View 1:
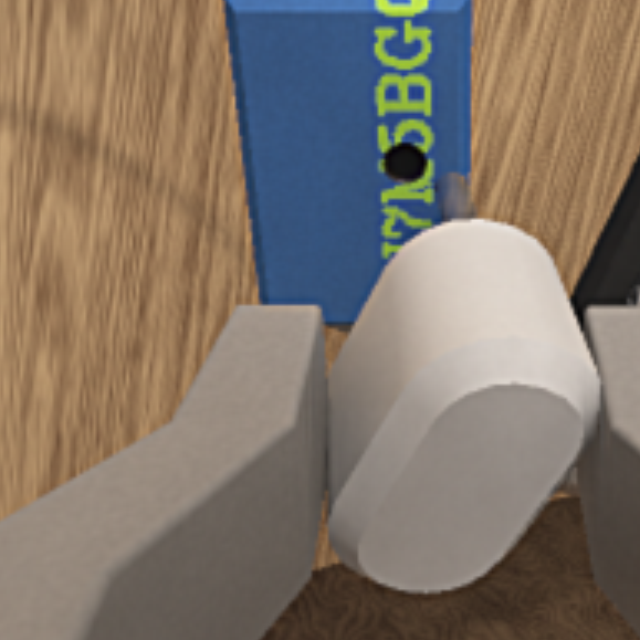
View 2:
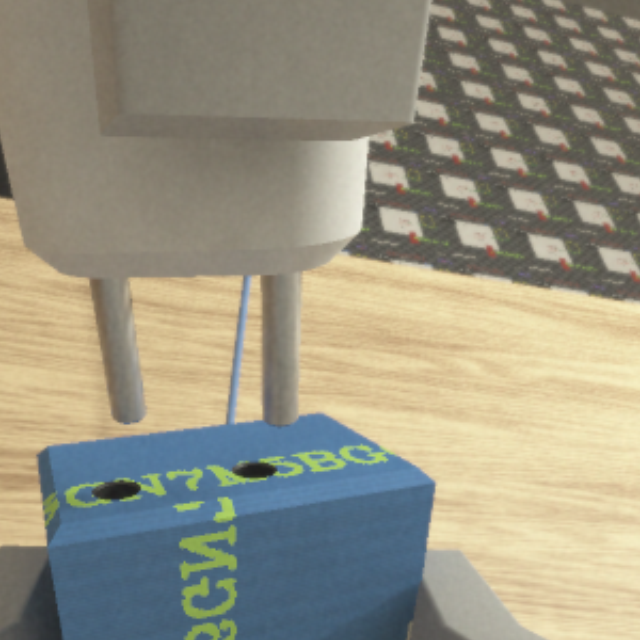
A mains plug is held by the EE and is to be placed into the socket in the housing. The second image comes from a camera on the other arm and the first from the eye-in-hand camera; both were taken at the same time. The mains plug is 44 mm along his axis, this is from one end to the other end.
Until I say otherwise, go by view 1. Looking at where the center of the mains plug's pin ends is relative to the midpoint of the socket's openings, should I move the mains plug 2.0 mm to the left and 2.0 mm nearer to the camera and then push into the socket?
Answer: No. That move goes the wrong way. Swing the mains plug's tail end 8° to the left and 3° nearer to the camera, pivoting on its tip. Roll it 26° anticlockwise, as seen from its tail end. Shift the mains plug 2.0 mm to the left and 2.0 mm further from the camera. Then slide it straight in.
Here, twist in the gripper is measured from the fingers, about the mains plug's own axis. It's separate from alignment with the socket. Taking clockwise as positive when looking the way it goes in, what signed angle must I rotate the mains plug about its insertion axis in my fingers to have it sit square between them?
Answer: -27°
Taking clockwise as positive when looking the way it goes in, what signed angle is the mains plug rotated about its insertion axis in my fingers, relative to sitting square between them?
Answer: 27°
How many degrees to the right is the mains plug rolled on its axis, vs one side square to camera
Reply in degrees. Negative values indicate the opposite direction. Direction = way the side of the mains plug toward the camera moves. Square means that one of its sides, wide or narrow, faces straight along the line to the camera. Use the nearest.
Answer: +35
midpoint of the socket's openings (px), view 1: (406, 223)
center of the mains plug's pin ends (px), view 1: (419, 242)
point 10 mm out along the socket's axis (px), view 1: (402, 259)
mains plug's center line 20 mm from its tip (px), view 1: (436, 336)
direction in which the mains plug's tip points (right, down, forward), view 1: [-0.12, -0.55, 0.83]
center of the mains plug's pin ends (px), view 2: (203, 419)
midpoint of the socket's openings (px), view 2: (187, 479)
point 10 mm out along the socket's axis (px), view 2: (184, 406)
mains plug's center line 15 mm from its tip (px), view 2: (194, 296)
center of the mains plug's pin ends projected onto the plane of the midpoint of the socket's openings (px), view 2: (205, 483)
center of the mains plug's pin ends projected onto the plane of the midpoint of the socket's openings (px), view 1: (421, 212)
